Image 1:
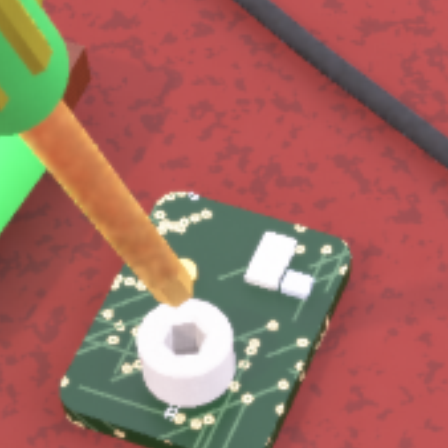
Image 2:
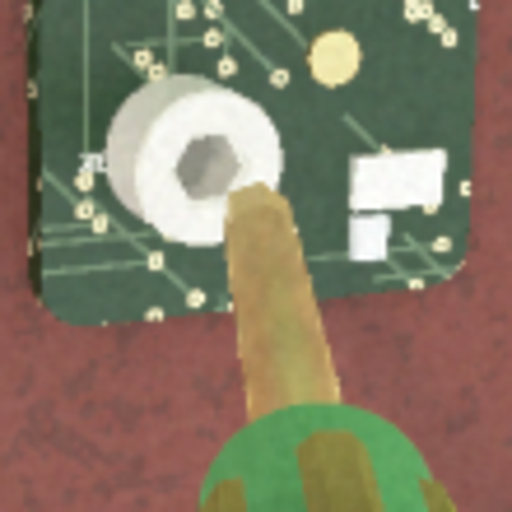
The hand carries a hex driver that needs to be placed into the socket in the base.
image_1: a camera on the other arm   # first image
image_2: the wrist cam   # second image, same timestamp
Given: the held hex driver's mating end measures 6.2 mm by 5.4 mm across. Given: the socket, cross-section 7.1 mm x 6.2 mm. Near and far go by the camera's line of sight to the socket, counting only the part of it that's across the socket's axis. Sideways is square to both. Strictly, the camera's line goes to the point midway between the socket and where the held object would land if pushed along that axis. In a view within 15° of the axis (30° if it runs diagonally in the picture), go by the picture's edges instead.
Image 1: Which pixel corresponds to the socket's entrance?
[184, 336]
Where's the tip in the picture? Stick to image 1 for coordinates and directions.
[175, 289]
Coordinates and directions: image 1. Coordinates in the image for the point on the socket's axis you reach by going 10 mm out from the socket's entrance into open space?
[178, 296]
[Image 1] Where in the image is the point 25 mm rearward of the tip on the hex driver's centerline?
[129, 230]
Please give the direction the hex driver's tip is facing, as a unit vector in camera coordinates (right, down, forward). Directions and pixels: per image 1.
[0.15, 0.10, 0.98]
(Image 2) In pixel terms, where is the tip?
[255, 212]
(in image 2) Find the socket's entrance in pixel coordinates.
[210, 169]
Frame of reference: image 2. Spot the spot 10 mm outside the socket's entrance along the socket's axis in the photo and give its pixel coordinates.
[253, 194]
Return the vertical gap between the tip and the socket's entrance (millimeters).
13.9 mm
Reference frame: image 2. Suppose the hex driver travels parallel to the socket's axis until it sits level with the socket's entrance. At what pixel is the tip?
[195, 176]
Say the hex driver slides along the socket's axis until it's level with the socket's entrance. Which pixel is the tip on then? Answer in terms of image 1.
[183, 345]
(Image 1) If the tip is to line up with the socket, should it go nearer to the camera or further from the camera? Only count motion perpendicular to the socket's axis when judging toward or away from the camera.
further
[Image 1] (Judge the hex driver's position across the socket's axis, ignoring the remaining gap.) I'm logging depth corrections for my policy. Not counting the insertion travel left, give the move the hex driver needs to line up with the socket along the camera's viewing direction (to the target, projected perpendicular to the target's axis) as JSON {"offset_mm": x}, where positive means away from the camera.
{"offset_mm": 1.7}
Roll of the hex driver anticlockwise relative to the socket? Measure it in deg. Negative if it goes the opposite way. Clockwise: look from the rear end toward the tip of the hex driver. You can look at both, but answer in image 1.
22
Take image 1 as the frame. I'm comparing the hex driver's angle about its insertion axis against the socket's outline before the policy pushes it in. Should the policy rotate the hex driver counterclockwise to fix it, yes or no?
No.
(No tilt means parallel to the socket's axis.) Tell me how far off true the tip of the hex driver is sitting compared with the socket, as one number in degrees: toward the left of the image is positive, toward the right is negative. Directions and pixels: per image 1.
-11°
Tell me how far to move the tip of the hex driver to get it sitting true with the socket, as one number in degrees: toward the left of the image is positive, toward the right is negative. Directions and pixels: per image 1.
11°
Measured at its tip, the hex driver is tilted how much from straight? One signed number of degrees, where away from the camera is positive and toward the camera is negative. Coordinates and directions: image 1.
+18°
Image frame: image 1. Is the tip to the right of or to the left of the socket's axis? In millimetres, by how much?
left, 0.3 mm
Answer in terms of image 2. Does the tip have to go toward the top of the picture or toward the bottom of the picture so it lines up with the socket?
up
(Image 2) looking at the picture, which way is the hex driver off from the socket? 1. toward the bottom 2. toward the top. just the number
1
